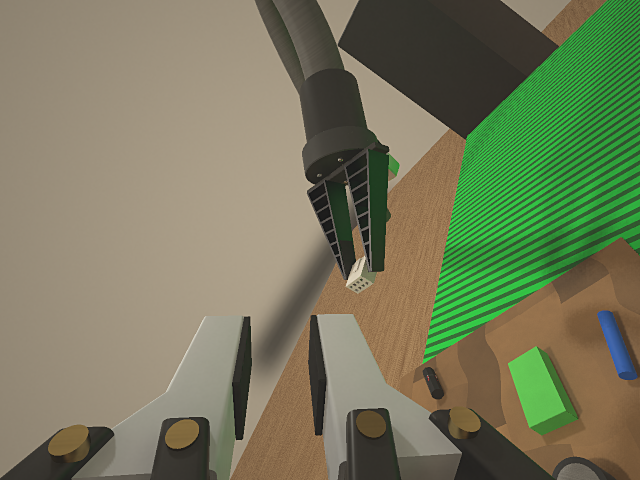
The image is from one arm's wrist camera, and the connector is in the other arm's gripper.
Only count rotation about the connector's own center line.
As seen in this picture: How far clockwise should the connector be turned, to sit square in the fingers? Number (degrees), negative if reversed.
13
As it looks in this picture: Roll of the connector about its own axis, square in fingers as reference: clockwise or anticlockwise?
Anticlockwise
